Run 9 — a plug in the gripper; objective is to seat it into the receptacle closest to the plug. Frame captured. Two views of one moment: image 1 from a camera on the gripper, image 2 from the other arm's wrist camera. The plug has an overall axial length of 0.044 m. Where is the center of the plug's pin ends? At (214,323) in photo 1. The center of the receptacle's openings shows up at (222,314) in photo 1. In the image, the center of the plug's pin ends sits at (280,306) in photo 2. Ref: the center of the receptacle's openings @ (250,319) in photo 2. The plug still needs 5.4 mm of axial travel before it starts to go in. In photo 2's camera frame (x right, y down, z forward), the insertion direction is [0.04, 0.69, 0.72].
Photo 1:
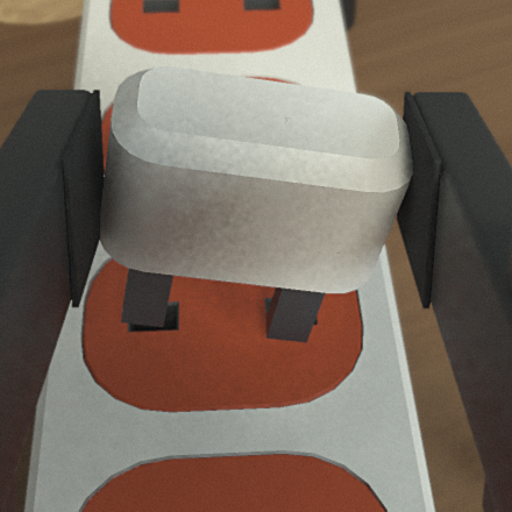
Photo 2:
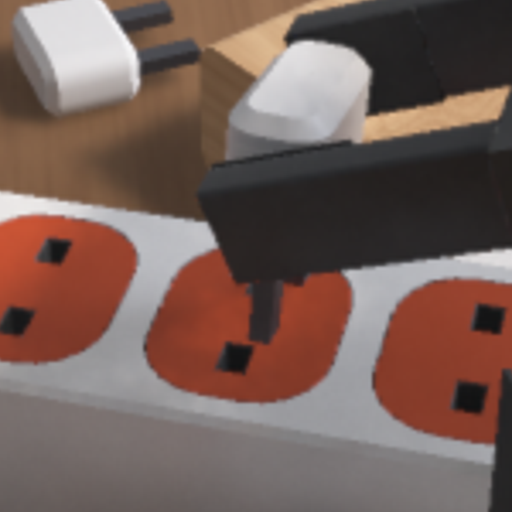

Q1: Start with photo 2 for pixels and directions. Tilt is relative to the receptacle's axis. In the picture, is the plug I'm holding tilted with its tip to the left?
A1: Yes
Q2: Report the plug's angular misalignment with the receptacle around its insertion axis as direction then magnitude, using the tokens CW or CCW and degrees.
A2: CW 3
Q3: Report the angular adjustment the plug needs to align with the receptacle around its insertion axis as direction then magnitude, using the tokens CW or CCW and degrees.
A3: CCW 3
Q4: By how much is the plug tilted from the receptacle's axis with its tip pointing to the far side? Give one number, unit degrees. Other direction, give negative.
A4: -9
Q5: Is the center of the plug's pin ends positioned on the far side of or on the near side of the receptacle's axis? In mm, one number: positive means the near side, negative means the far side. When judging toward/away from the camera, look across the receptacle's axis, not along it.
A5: +2.7
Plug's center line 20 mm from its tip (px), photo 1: (237,239)
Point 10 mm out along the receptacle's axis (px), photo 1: (221,273)
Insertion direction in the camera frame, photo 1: [-0.01, 0.72, 0.69]
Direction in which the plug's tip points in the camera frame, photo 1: [-0.19, 0.69, 0.70]
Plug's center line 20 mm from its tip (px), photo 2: (290,208)
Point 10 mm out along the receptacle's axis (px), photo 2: (250,278)
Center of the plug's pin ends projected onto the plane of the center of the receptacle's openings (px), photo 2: (280,329)
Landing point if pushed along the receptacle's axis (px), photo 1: (215,345)
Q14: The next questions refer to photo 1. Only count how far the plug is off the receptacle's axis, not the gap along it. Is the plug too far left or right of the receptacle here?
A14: left
